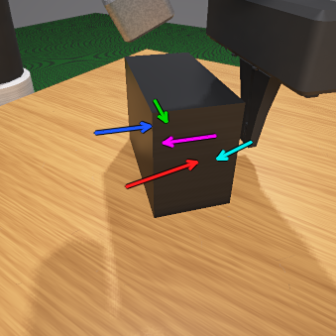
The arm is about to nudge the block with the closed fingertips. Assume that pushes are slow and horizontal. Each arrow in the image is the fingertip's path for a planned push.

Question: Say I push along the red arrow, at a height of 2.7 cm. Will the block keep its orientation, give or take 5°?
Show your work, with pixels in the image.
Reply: The push goes from (127, 186) to (196, 162).
In the image, it goes mostly right.
The center of mass is at (173, 124). Projected to the push's height, it's at (172, 139).
The push's line passes below the center of mass.
Pushing right, below the center of mass, turns it counterclockwise.
Answer: No.
